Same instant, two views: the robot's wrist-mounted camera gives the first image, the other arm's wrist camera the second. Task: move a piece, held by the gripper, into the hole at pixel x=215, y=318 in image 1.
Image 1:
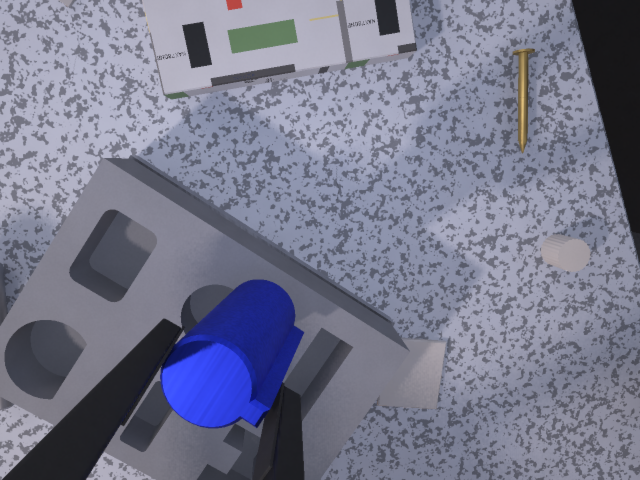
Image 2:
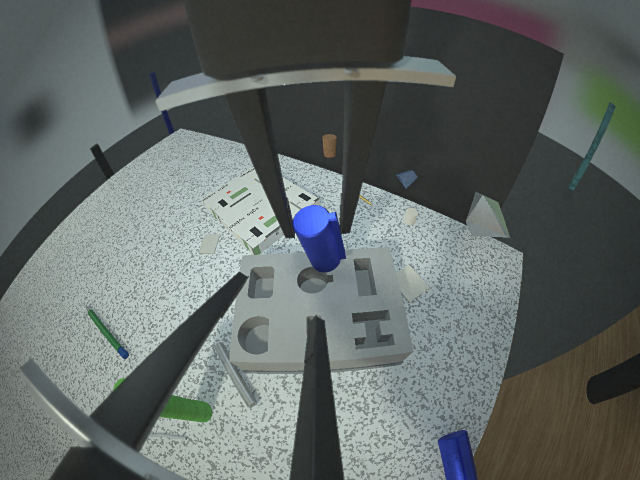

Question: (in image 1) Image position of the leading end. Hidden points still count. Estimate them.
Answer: (261, 312)

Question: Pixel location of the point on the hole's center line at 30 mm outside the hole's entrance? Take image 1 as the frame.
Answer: (204, 344)

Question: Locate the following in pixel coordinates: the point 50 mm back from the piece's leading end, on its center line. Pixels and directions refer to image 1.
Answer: (220, 366)

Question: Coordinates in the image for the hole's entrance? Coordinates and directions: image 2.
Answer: (312, 279)

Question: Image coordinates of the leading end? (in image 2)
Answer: (325, 259)

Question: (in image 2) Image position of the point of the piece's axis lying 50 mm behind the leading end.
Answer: (314, 228)

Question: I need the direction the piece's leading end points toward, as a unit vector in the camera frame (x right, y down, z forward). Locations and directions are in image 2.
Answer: [0.17, 0.51, 0.84]

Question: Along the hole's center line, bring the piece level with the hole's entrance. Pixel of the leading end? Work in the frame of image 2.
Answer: (326, 265)

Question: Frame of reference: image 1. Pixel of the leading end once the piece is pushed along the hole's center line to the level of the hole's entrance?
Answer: (262, 305)

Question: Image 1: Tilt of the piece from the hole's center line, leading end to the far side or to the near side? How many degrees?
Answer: near side, 5°

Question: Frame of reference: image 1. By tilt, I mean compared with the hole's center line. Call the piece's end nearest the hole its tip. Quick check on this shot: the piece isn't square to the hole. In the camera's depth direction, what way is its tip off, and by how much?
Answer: Toward the camera, 5°

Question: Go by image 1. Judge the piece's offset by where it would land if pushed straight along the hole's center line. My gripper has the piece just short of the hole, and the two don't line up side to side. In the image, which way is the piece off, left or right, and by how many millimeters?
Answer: Right, 16.8 mm

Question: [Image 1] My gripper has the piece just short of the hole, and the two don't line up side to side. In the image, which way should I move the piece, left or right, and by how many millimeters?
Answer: Left, 16.8 mm

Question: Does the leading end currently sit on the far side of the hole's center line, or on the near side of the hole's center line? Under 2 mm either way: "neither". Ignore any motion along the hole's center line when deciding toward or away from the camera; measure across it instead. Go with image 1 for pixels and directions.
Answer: near side

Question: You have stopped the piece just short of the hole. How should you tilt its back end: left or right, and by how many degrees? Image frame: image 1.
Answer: Right, 11°

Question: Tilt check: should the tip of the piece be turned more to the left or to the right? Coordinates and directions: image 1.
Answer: left

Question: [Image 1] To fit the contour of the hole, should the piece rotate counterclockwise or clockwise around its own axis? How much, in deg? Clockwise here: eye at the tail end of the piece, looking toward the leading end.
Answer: clockwise, 1°

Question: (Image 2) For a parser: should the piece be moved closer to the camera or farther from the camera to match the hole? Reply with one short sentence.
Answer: It should be moved closer to the camera.

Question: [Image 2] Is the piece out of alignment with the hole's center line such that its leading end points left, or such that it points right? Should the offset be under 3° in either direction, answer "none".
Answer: right

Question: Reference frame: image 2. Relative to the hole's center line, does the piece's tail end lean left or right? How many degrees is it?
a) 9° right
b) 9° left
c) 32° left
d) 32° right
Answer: b
